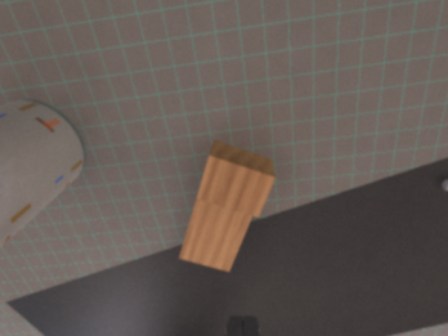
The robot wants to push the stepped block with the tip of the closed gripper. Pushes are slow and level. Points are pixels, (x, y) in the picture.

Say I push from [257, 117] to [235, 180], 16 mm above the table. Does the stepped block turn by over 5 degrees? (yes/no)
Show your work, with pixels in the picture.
In the picture, it goes mostly down.
The center of mass is at [226, 202].
The push's line passes through the center of mass.
Pushing down, through the center of mass, slides it with almost no turn.
Answer: no
